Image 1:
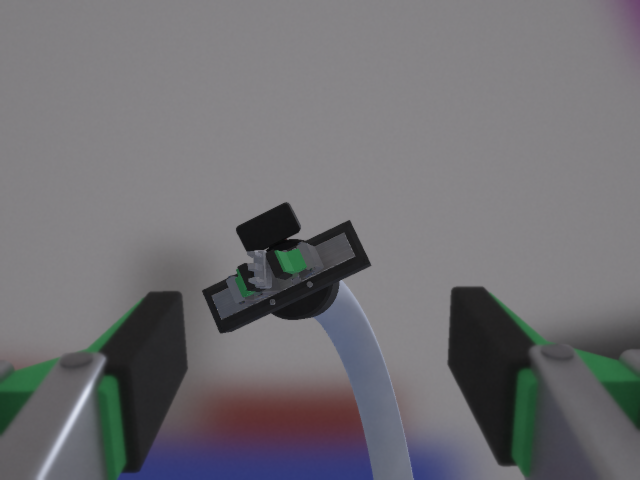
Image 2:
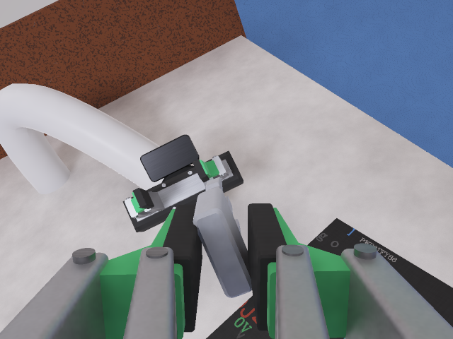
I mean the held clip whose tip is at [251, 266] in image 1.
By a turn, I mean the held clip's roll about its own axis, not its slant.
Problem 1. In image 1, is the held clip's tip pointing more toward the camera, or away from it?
toward

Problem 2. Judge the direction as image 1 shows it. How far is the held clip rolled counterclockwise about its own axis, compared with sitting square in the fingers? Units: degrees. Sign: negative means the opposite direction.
-21

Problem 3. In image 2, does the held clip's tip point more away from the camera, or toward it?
away

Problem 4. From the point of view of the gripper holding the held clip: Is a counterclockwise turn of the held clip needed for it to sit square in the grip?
no

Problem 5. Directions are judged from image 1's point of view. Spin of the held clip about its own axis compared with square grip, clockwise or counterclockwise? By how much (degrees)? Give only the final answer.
clockwise, 21°

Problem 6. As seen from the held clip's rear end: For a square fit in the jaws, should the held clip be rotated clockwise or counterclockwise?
clockwise
